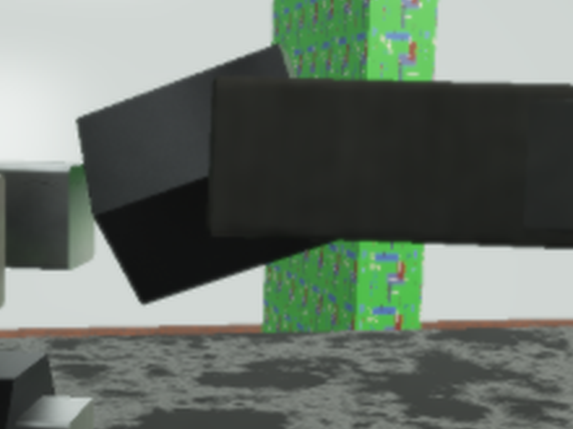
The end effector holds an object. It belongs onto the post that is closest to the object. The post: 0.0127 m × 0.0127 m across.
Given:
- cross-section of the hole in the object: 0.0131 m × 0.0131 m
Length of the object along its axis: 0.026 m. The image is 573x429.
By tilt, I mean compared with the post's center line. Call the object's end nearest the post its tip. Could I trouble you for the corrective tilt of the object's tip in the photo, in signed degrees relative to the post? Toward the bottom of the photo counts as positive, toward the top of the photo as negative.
-21°

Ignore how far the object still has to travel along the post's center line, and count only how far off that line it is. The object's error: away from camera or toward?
Away from the camera.

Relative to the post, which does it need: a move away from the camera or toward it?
toward

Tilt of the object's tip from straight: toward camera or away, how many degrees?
Away, 4°

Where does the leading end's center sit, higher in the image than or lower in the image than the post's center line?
higher

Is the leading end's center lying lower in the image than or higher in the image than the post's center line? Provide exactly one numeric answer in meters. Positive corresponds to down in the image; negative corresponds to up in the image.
-0.0008
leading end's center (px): (122, 209)
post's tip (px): (82, 214)
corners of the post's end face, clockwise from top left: (69, 165), (95, 162), (94, 258), (68, 272)
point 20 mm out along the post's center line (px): (241, 220)
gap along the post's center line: 0.0045 m
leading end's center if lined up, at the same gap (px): (118, 216)
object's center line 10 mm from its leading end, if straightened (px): (200, 212)
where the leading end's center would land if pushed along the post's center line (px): (87, 208)
